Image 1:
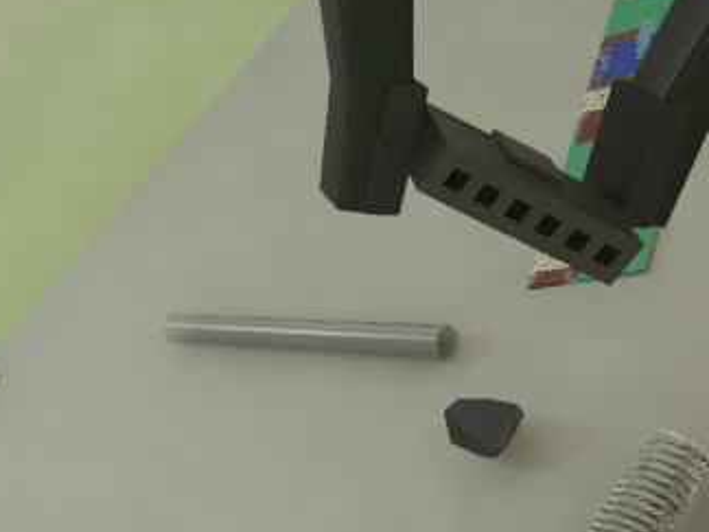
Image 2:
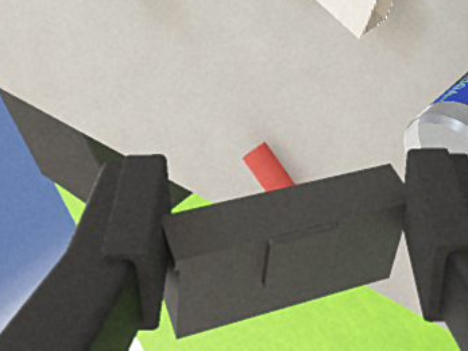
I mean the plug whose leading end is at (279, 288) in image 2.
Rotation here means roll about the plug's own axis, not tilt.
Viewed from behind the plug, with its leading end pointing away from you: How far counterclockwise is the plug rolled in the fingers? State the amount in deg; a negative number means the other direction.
20

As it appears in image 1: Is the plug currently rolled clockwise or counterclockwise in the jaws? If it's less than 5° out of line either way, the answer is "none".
Clockwise

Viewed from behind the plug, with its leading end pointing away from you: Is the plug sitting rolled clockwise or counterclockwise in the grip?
Counterclockwise

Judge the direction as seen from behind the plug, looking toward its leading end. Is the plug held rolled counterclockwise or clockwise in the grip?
Counterclockwise

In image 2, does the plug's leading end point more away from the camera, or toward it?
Away
